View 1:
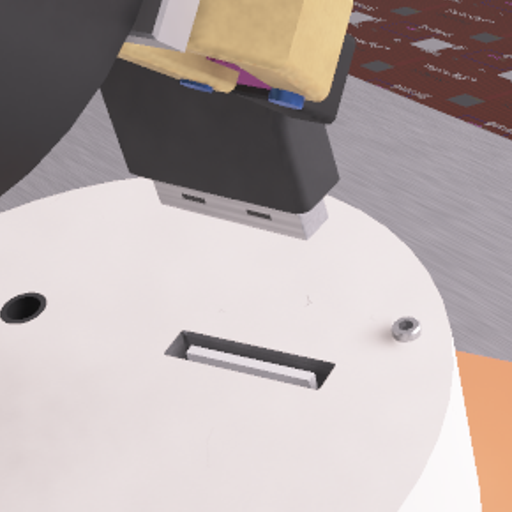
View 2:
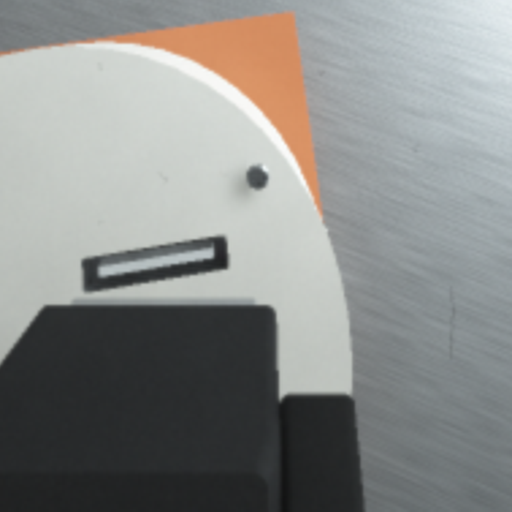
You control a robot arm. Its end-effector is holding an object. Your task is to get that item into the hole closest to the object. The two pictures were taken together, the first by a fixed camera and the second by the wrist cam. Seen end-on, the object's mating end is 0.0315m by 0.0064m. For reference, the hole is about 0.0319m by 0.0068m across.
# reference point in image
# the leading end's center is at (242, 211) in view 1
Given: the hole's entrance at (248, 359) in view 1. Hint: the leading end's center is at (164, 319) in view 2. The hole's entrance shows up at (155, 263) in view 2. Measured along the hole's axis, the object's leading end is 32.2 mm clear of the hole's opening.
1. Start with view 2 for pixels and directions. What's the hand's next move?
Tilt the object's rear end 2° toward the viewer, pivoting on its leading end. Twist it 8° anticlockwise, as seen from its rear end. Shift the object 4.6 mm to the left and 3.5 mm away from the viewer. Then push it straight in.
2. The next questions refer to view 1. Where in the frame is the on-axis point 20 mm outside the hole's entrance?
(224, 268)
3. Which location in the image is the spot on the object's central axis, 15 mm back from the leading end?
(219, 136)
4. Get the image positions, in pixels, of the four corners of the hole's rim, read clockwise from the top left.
(182, 329), (337, 363), (318, 390), (162, 354)
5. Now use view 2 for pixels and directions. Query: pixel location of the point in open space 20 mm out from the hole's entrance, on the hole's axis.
(142, 302)
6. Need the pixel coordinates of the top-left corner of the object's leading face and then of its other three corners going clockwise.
(73, 297), (256, 297), (256, 340), (70, 340)
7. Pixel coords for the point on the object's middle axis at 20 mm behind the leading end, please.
(140, 388)
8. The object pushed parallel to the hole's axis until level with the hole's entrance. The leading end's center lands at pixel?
(180, 252)
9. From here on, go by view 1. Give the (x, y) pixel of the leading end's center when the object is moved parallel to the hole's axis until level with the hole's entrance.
(279, 360)
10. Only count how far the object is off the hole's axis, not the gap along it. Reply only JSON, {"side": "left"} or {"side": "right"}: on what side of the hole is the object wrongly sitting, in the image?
{"side": "right"}
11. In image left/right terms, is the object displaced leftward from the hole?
No
